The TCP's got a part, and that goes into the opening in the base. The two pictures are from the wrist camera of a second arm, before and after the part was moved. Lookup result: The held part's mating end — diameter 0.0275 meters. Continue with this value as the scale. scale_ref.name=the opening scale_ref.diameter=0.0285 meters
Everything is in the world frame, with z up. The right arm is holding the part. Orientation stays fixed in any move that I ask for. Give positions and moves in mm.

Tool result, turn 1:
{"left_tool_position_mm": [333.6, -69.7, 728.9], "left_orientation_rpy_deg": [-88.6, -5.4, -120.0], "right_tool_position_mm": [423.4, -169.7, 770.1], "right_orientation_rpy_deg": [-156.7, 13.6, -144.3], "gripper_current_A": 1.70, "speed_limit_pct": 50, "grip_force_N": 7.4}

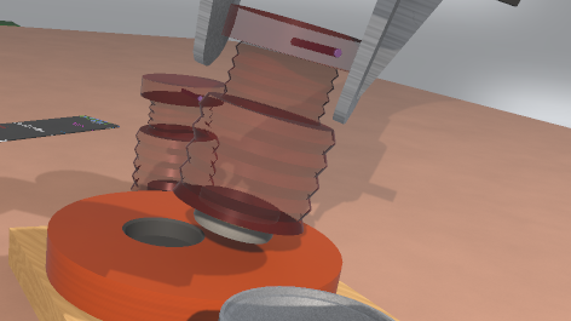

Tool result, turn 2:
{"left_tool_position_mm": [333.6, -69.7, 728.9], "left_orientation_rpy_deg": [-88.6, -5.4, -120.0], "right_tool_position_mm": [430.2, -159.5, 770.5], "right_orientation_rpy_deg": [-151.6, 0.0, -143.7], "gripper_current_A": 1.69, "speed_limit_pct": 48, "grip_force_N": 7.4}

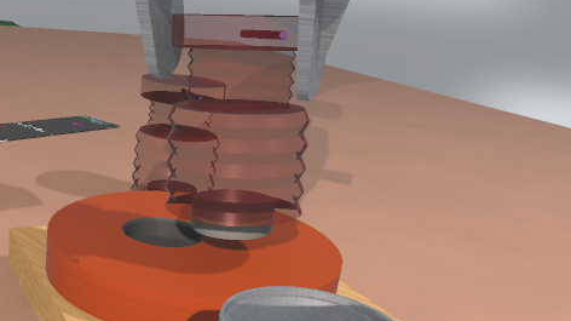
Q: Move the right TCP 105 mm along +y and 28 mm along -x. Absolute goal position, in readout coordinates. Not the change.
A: [402.2, -54.5, 770.5]
